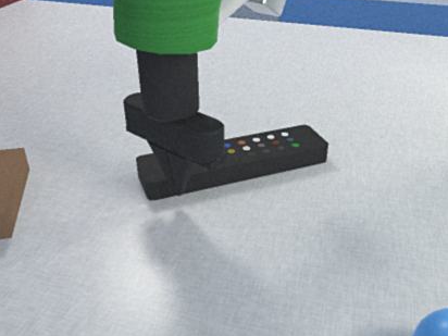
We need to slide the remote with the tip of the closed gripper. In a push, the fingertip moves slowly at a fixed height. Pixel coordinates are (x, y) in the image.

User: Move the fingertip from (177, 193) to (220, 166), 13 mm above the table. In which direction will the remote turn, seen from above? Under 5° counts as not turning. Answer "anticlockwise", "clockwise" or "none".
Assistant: clockwise
